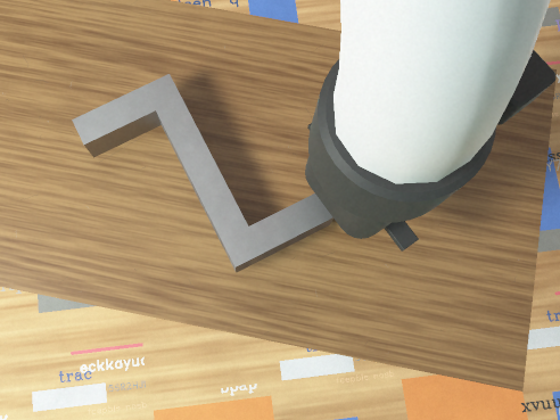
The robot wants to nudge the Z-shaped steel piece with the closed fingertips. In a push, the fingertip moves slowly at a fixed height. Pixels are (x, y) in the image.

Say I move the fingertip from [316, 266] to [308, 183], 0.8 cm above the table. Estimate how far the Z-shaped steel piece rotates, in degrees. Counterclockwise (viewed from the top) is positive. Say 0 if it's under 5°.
20
